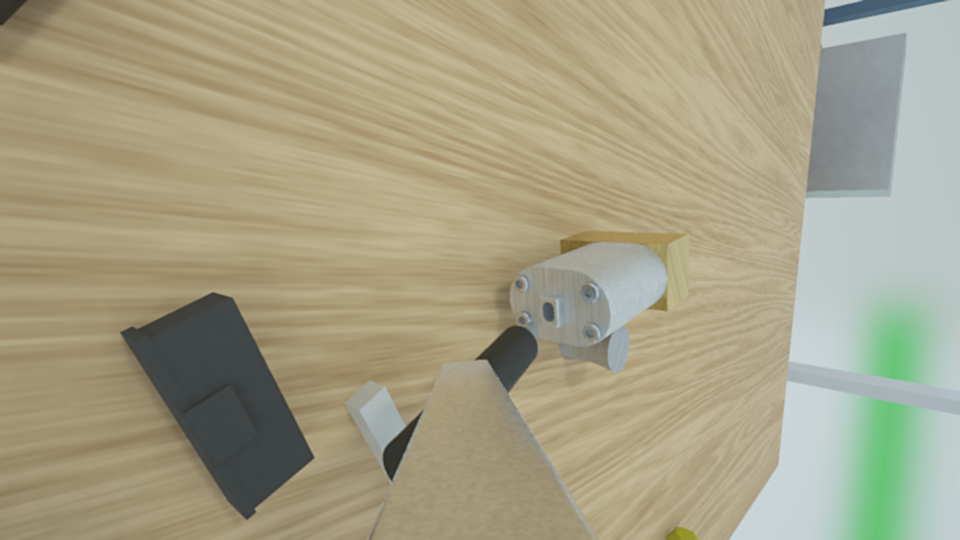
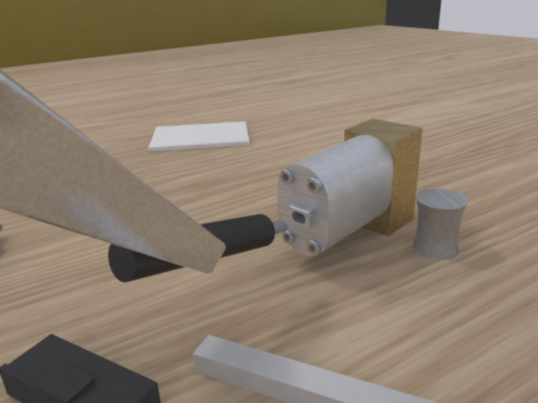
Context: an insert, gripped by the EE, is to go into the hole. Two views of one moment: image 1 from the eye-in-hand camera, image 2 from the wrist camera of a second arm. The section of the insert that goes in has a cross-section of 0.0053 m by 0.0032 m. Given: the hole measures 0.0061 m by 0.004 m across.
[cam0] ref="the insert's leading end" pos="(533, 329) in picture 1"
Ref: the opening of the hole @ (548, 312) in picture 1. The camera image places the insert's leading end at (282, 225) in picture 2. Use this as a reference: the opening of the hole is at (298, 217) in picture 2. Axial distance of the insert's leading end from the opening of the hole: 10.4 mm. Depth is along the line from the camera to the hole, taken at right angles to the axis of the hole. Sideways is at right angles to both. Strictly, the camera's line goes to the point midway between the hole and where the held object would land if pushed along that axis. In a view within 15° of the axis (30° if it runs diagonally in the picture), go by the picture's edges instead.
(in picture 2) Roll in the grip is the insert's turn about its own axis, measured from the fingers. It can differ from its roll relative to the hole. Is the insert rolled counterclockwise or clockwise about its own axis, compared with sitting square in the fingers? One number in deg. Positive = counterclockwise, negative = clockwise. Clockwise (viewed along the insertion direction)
1
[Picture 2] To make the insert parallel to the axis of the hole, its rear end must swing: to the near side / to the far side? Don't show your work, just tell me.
Far side
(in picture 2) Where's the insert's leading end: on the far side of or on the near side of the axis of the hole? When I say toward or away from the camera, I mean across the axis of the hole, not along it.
Near side
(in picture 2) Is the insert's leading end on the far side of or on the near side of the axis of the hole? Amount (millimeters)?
2 mm to the near side
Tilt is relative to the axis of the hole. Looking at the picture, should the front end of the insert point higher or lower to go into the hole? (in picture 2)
higher
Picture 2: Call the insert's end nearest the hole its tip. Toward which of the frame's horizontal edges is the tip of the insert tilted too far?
Toward the bottom edge
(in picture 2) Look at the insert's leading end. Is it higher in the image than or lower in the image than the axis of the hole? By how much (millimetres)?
0 mm
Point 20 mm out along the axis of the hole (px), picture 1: (505, 334)
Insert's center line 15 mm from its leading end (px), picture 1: (512, 353)
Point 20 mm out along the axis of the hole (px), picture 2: (257, 239)
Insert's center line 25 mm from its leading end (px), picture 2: (227, 237)
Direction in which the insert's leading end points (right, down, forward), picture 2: [0.65, -0.09, 0.76]
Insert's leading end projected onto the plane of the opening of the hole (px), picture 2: (302, 214)
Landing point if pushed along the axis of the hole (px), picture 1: (553, 318)
